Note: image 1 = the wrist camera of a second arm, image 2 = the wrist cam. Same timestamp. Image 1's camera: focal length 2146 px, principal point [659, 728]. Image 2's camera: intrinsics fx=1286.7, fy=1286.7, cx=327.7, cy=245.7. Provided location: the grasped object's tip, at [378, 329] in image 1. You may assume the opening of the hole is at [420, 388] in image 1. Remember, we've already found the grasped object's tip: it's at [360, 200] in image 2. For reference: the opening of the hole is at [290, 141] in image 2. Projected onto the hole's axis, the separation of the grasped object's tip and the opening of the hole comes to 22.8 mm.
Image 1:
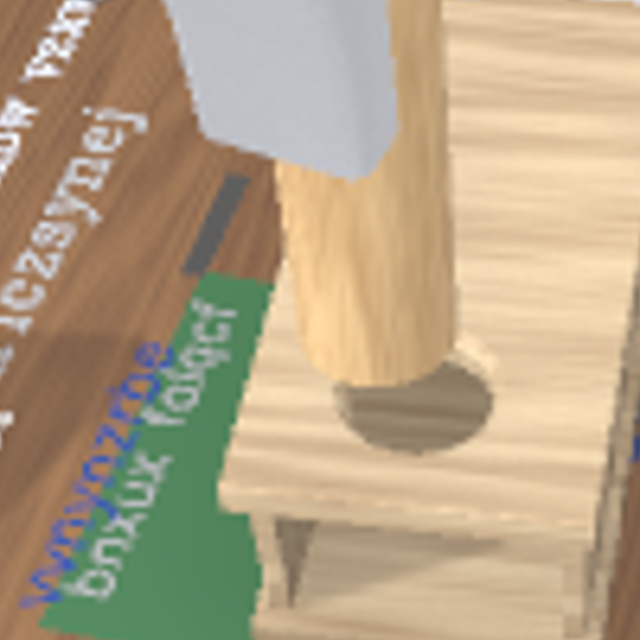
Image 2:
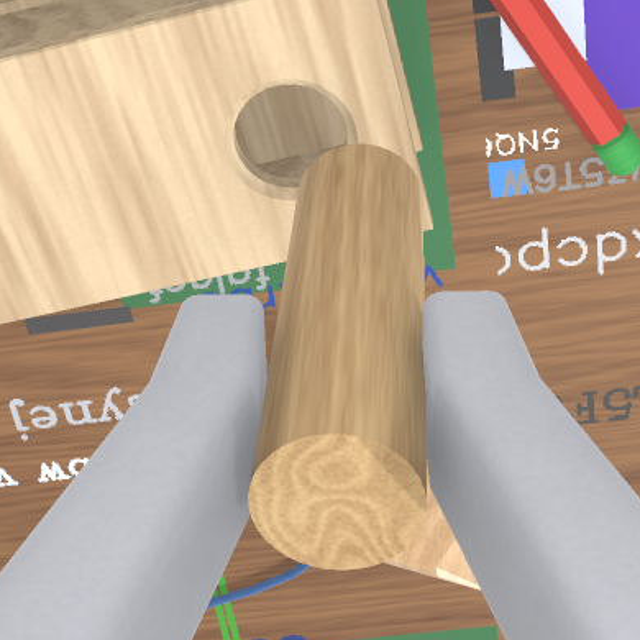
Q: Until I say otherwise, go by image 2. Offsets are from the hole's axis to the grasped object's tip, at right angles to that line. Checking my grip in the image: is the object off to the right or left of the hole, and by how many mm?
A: Right, 11 mm
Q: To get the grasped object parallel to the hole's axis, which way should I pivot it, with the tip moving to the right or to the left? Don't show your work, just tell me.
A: left
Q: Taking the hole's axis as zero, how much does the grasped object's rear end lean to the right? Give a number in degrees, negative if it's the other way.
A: -3
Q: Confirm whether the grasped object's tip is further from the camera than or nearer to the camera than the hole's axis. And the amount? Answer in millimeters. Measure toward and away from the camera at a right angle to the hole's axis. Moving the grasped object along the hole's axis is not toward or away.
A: nearer, 2 mm
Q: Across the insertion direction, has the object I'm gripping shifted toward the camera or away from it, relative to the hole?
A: It has shifted toward the camera.
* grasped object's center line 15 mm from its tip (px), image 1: [369, 233]
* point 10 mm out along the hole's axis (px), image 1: [414, 335]
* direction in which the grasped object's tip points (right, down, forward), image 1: [-0.04, 0.57, 0.82]
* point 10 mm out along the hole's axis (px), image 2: [288, 169]
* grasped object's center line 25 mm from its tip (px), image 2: [353, 290]
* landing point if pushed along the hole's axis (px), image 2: [357, 134]
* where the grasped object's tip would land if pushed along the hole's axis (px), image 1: [394, 453]
